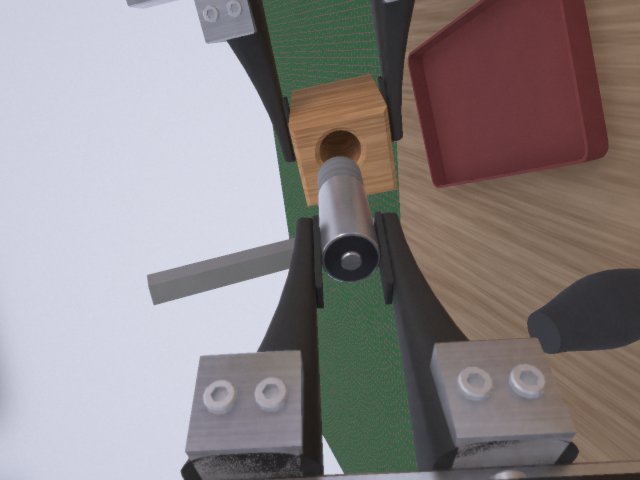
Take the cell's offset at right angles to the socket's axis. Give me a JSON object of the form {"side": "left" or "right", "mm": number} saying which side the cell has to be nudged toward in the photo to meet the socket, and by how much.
{"side": "right", "mm": 1.7}

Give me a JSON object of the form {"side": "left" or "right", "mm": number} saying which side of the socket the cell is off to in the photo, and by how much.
{"side": "left", "mm": 1.7}

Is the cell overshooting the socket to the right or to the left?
left
